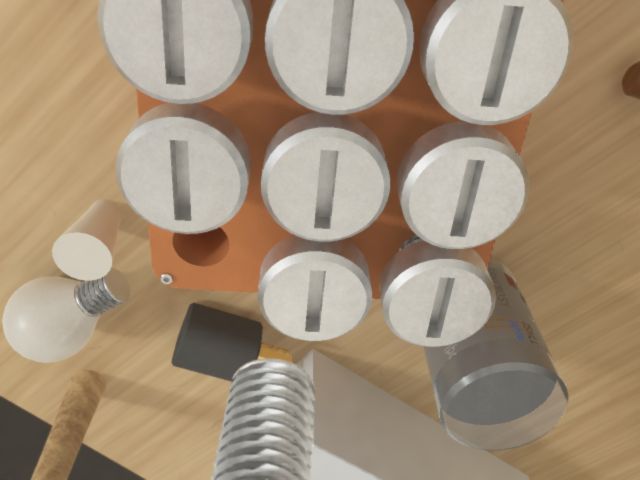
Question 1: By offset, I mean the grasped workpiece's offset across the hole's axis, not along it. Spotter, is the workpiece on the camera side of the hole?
Yes
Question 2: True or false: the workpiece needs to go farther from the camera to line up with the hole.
True
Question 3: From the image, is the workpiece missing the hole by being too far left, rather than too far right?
No
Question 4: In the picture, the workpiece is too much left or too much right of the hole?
Too much right
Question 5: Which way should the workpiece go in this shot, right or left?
It should go left.
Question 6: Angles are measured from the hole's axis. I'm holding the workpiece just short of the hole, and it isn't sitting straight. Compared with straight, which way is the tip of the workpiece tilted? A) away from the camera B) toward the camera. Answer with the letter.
B
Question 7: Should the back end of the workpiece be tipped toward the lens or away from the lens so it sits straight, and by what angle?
Toward the lens, 2°
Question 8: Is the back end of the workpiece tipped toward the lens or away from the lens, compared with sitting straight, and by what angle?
Away from the lens, 2°
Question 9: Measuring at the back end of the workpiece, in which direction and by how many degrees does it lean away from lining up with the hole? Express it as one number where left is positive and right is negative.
+3°
